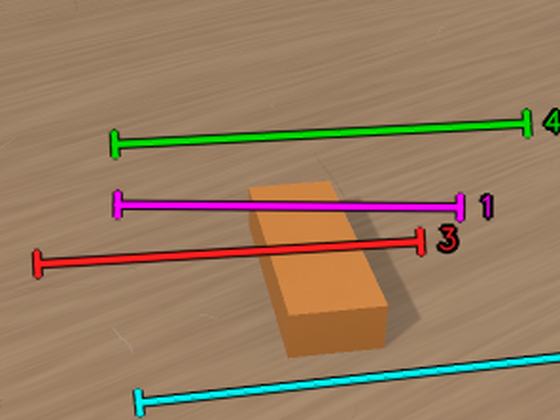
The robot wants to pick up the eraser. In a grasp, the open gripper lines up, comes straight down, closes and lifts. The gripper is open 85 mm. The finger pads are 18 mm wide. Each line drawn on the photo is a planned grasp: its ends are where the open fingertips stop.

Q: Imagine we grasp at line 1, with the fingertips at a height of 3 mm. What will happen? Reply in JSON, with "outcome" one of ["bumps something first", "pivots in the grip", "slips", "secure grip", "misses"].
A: {"outcome": "secure grip"}
